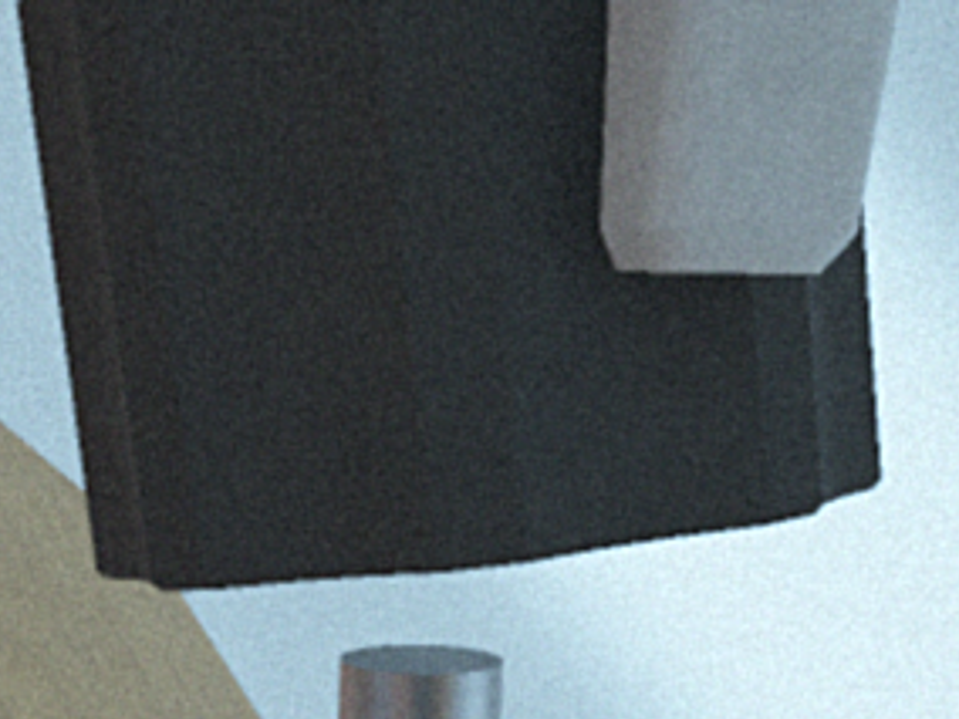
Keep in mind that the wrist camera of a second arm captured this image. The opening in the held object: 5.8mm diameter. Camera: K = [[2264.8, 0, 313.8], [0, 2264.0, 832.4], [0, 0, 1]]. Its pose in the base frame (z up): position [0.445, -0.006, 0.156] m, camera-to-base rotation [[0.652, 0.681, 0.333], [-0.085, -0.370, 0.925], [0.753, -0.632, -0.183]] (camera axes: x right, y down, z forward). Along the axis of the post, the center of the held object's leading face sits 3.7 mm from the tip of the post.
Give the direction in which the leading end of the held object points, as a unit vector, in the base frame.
[0.81, -0.18, -0.56]
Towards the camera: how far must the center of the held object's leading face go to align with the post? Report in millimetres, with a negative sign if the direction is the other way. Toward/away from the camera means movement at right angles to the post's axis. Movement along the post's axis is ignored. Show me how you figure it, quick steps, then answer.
Leading end at [483, 532], post at [421, 658]
Gap along the axis ≈ 3.7 mm
Pushed straight on, it lands at [480, 639]
Its miss has a component of 21.1 px farther from the camera
Scale that way ≈ 5.18 px/mm
Offset = 21.1 / 5.18 = 4.1 mm
=> 4.1
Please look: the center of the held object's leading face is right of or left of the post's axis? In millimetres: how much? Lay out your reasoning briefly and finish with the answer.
Leading end at [483, 532], post at [421, 658]
Gap along the axis ≈ 3.7 mm
Pushed straight on, it lands at [480, 639]
Its miss has a component of 58.5 px right
Scale that way ≈ 29.19 px/mm
Offset = 58.5 / 29.19 = 2.0 mm
=> 2.0 mm right
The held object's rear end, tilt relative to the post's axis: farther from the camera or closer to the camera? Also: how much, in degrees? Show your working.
If it were straight, the held object would be seen about 83° from end-on
It's seen about 85° from end-on
Its rear end leans 85 - 83 = 2° farther from the camera, so its leading end points closer to the camera
=> 2° farther
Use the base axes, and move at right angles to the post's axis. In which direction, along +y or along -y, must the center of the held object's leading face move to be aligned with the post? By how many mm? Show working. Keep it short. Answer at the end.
Move right ≈ -2.0 mm, along [0.65, -0.15, 0.74]
Move farther from the camera ≈ -4.1 mm, along [0.19, 0.98, 0.03]
y: -2.0 × -0.15 + -4.1 × 0.98 = -3.7 mm
=> 3.7 mm -y
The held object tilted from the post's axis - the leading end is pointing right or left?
right
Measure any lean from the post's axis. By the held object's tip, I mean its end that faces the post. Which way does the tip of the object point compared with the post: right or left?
Right
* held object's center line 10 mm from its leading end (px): [452, 237]
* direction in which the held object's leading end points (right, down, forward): [0.12, 0.97, 0.20]
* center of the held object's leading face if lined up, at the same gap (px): [424, 547]
